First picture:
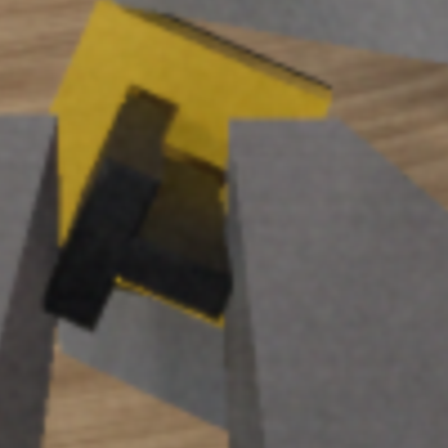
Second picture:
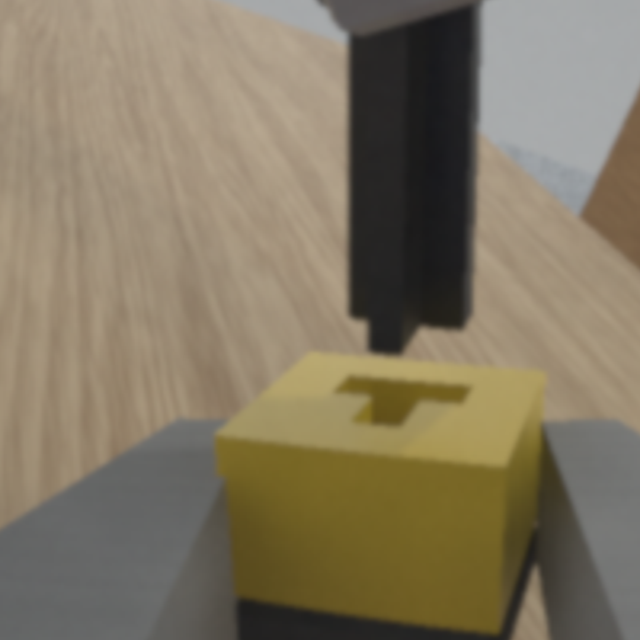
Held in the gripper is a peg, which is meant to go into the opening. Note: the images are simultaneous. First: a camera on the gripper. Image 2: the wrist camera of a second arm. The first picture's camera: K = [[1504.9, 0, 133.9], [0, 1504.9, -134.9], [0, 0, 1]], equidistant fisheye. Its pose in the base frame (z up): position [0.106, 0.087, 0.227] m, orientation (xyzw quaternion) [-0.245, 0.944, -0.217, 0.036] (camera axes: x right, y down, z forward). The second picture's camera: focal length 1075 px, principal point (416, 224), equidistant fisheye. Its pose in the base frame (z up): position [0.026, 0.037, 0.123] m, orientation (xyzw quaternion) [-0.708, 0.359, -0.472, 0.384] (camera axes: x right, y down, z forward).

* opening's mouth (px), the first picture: (162, 166)
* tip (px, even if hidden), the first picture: (157, 169)
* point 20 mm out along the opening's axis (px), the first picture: (135, 196)
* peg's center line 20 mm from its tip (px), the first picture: (154, 204)
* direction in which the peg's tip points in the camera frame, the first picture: [0.03, 0.06, 1.00]
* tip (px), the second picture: (400, 334)
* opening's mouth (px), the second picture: (393, 401)
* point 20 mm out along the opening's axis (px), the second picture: (394, 187)
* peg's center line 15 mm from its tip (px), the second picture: (402, 174)
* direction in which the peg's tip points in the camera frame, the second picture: [-0.02, 0.96, 0.29]
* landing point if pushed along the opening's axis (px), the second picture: (400, 402)
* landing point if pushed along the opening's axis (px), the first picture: (164, 160)
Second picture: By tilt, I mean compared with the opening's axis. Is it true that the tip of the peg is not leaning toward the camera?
Yes
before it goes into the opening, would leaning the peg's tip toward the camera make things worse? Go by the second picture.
no
